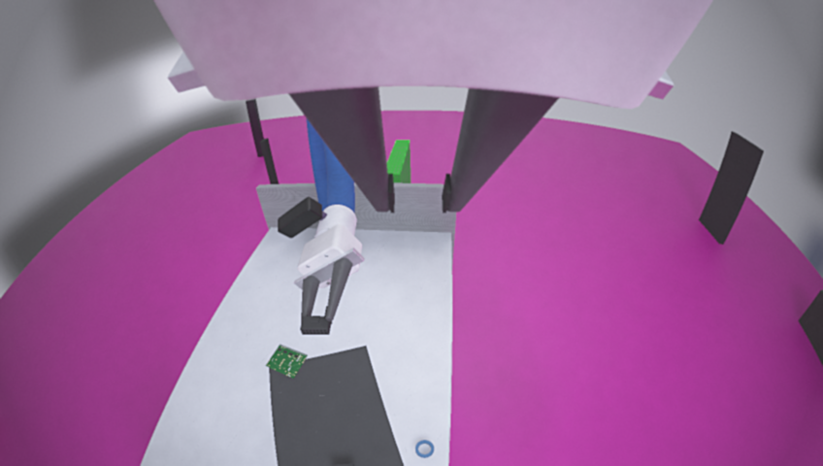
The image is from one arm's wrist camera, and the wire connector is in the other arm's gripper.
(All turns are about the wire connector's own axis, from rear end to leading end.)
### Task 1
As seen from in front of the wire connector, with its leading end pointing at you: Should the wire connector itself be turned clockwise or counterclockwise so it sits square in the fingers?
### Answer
counterclockwise
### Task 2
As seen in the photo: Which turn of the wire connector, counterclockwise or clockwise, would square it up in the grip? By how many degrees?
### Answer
counterclockwise, 31°
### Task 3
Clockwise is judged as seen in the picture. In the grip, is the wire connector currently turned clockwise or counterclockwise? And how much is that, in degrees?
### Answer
clockwise, 31°
